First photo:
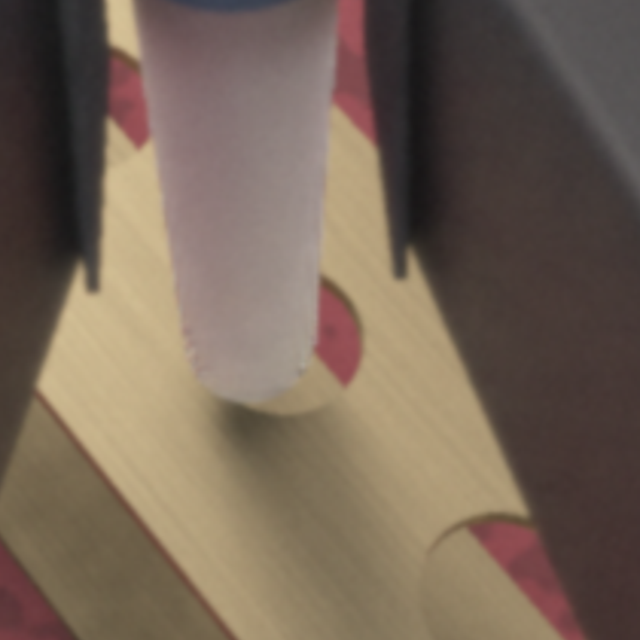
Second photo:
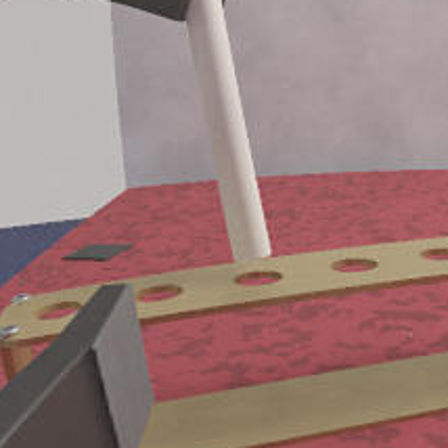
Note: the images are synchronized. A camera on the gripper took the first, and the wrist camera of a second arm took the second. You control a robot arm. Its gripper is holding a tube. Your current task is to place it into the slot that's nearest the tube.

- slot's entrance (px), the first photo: [281, 336]
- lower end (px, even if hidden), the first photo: [249, 340]
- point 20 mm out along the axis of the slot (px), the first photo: [308, 221]
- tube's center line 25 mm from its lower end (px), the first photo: [245, 253]
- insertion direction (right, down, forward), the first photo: [-0.13, 0.57, 0.81]
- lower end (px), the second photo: [253, 258]
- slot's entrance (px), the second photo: [258, 278]
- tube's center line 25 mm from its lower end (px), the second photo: [235, 176]
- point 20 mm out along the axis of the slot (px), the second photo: [252, 210]
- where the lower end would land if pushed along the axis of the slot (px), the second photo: [254, 274]
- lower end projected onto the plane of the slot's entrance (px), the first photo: [243, 365]
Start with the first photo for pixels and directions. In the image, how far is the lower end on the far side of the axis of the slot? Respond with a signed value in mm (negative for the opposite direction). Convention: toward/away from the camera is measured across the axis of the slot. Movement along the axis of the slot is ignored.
-3.5
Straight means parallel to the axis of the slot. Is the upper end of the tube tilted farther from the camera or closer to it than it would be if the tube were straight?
closer
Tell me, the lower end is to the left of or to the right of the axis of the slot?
left
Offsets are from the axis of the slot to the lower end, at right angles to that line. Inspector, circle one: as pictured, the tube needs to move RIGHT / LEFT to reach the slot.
Right
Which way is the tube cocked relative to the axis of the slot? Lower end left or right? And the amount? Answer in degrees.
3° right
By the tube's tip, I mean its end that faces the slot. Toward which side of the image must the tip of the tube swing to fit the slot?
Left
